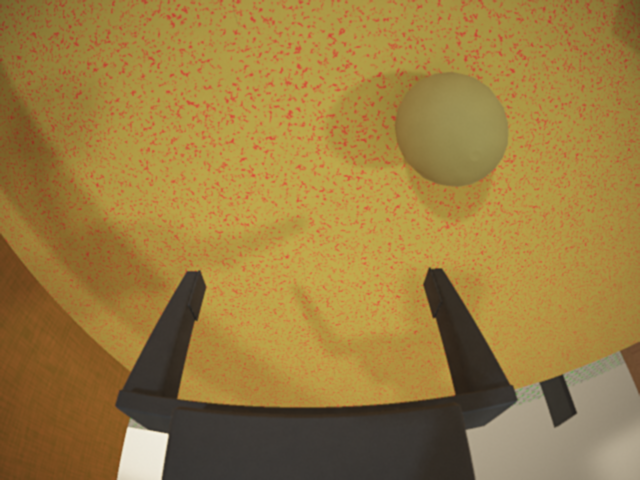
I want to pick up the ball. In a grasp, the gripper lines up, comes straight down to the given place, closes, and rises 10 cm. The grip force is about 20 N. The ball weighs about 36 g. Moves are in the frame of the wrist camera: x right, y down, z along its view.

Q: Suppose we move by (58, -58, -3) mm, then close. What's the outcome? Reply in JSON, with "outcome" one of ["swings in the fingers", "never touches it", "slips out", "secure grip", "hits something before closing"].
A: {"outcome": "secure grip"}

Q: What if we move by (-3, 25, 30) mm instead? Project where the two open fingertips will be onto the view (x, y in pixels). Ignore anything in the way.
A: (220, 320) and (398, 319)

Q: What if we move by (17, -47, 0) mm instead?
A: (245, 157) and (460, 160)

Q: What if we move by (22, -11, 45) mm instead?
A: (274, 248) and (437, 245)

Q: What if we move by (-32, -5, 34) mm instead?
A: (170, 260) and (341, 259)

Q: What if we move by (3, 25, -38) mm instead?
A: (175, 375) and (470, 369)

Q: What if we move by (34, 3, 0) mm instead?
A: (287, 287) and (496, 279)

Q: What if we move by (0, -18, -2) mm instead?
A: (201, 232) and (427, 230)
